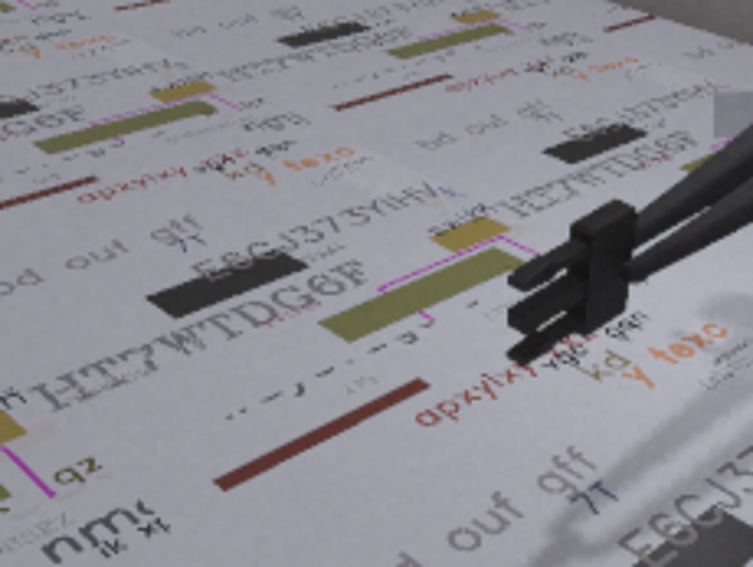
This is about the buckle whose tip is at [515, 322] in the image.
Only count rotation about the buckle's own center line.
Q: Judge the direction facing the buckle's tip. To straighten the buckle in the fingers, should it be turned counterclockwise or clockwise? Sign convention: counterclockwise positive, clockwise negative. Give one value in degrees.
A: 15
